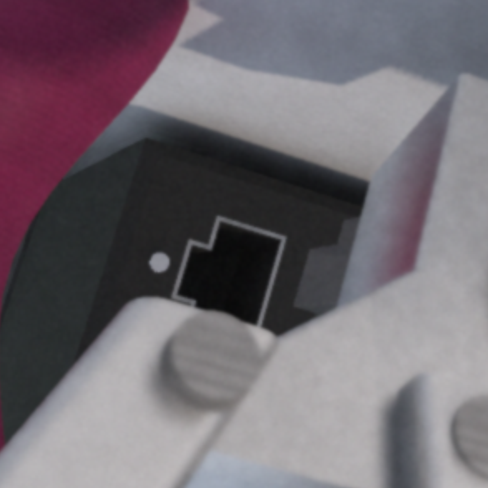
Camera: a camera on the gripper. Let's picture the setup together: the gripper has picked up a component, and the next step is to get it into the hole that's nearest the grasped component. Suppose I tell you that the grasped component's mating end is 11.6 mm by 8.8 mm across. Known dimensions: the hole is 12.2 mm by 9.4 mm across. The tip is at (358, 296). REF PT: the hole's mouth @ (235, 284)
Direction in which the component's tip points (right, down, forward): [-0.49, 0.17, 0.86]
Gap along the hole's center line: 40.7 mm
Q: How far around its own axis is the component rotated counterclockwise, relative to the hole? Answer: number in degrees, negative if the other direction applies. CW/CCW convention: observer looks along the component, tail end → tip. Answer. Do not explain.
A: -1
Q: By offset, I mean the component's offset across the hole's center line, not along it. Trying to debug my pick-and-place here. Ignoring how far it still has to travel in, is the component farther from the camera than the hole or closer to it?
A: Closer
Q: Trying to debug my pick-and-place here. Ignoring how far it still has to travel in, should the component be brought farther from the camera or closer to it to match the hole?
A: Farther
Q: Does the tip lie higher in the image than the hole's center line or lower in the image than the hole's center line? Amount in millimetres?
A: Lower, 2.7 mm
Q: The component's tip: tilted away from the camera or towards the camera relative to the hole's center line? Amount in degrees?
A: Towards, 1 degree
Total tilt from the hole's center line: 1 degree
